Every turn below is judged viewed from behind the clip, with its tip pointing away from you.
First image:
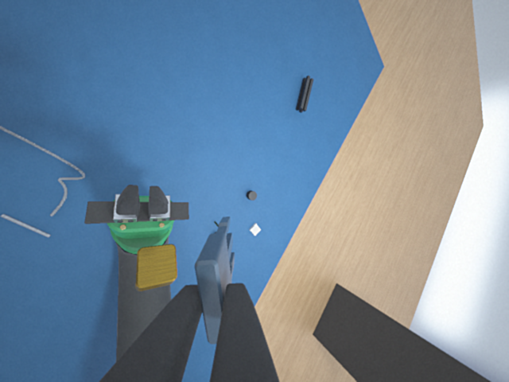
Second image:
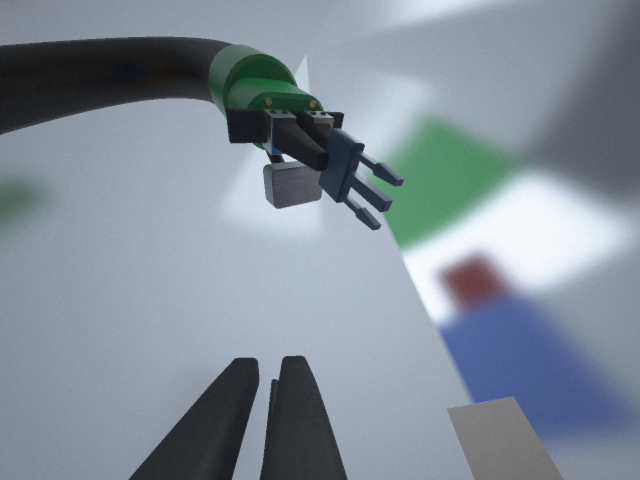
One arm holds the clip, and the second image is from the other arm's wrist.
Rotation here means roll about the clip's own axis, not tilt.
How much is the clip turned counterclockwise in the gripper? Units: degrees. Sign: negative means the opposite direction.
4
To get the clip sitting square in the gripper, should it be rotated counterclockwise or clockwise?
clockwise
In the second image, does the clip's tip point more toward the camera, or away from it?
toward
